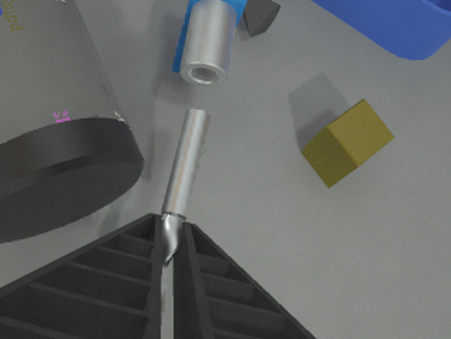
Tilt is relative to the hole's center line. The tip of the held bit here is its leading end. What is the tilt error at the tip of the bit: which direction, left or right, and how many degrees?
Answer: Right, 3°
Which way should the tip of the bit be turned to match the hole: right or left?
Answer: Left
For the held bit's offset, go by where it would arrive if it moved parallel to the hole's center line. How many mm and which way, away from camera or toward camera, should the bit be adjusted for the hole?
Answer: 4.5 mm away from the camera.
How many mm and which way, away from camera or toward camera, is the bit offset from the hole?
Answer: 4.5 mm toward the camera.
